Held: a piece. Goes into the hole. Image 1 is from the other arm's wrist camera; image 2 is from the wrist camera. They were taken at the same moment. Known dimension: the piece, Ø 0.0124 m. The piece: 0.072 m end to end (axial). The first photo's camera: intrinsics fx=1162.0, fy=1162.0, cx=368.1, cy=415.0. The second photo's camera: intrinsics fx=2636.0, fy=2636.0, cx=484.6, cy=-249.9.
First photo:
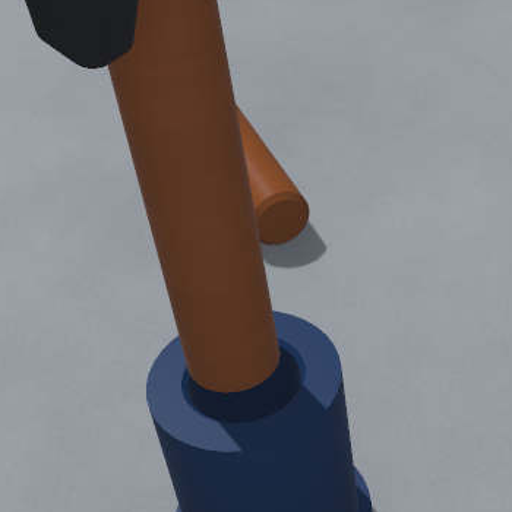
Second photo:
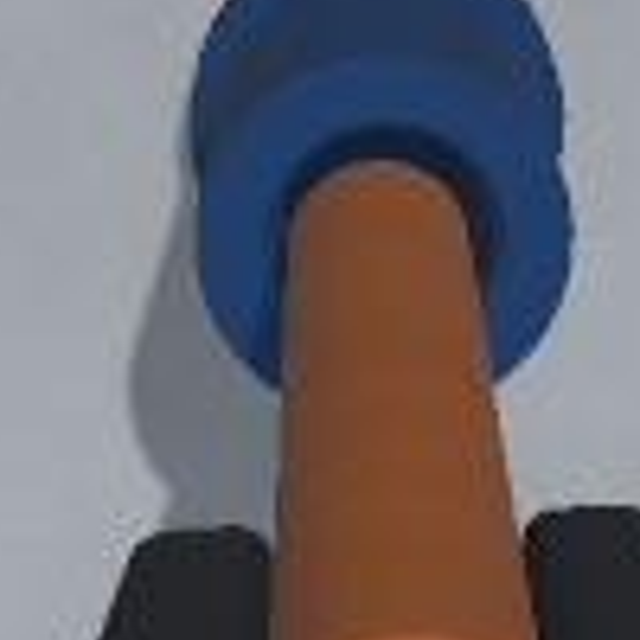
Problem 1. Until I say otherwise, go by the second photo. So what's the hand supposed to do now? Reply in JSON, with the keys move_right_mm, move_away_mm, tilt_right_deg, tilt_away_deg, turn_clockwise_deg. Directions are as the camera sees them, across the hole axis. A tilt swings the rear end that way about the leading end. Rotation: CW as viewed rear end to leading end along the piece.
{"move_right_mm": 0.5, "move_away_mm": 0.6, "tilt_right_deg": 0, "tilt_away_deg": 0, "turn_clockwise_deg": 0}
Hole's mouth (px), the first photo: (243, 376)
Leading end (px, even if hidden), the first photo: (235, 364)
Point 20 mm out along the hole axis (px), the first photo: (219, 263)
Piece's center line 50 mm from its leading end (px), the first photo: (158, 18)
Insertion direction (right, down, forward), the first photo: [0.07, 0.67, 0.74]
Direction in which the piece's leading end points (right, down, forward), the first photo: [0.07, 0.67, 0.74]
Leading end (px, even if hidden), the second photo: (378, 243)
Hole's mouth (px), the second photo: (385, 240)
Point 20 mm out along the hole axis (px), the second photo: (391, 340)
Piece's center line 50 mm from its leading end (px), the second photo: (396, 556)
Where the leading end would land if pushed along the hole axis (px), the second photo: (377, 232)
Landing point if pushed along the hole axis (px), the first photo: (237, 377)
